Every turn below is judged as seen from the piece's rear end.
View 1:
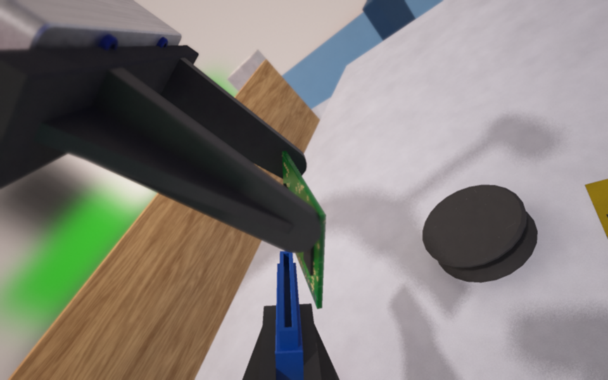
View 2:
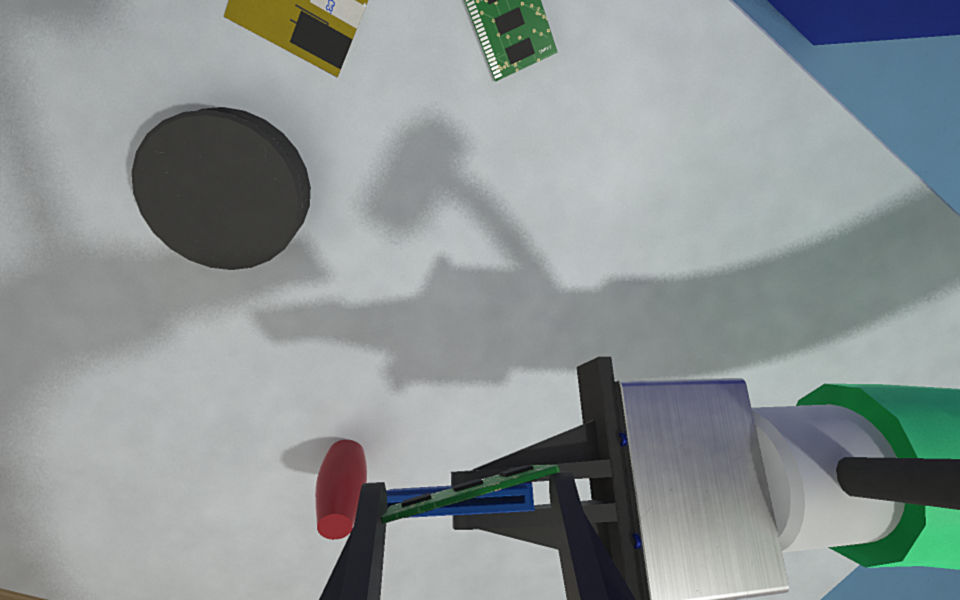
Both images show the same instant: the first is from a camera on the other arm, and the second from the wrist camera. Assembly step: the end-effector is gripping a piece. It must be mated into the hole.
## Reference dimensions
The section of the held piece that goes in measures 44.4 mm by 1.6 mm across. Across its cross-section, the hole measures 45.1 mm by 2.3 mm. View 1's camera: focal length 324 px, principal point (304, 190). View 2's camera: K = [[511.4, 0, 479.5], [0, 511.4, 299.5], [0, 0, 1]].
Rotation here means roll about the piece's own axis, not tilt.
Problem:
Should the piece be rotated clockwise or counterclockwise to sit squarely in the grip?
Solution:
Clockwise
